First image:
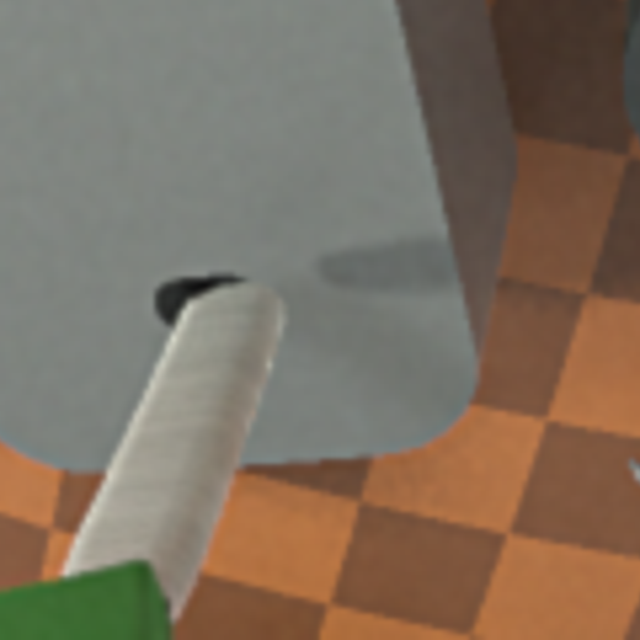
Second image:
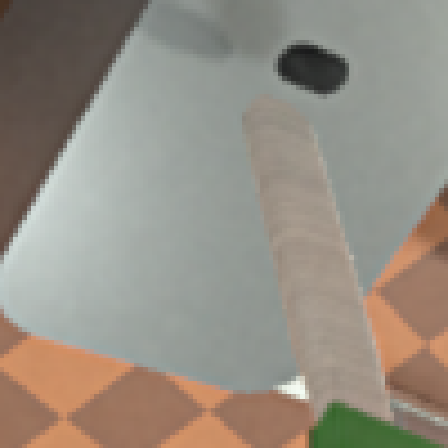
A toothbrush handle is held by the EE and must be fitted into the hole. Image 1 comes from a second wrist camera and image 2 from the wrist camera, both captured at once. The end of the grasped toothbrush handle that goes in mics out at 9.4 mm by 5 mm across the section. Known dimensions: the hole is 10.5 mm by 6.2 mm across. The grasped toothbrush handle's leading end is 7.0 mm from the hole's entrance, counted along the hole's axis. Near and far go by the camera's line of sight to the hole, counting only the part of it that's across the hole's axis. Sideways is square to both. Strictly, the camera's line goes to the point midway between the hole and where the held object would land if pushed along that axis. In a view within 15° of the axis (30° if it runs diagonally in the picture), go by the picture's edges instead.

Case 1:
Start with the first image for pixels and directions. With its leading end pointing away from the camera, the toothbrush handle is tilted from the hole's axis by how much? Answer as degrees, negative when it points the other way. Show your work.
Leading end at (241, 298)
30 mm back along its center line: (177, 460)
If it were straight, that would be at (152, 492)
The difference has a component of 37.3 px closer to the camera
At about 9.7 px/mm, that's 37.3 / 9.7 = 3.8 mm
Its rear end leans asin(3.8 / 30) = 7° that way, so its leading end points farther from the camera
Answer: 7

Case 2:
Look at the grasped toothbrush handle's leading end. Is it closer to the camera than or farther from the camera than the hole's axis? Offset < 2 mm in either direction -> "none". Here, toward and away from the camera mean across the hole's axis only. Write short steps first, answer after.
The first image: leading end at (241, 298), hole at (206, 303)
The second image: leading end at (272, 108), hole at (313, 69)
Let g be the gap along the axis, d the offset away from the first image's camera, and s the offset to the right in the first image
s ≈ 2.7 mm
In the first image it looks -1.7 mm out along the axis: 0.57 g + 0.82 d - 0.01 s = -1.7
In the second image it looks -6.8 mm across the axis (right is positive): 1.0 d + 0.03 s = -6.8
Solving: g = 7.0 mm, d = -6.9 mm
Answer: Closer

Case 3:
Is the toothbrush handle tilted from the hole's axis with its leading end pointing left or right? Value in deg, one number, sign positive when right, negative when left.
-1

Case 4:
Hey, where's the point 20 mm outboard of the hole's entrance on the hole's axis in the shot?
(150, 419)

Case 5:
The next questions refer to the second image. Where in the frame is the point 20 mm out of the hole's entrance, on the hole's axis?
(362, 153)

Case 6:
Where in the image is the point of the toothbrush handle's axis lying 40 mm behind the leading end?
(329, 326)

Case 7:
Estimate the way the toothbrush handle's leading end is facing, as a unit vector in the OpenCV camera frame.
[-0.14, -0.63, 0.77]

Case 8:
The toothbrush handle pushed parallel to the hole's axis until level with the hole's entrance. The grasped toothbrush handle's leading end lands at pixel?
(257, 79)

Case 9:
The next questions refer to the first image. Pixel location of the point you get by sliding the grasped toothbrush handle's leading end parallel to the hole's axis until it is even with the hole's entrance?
(258, 260)
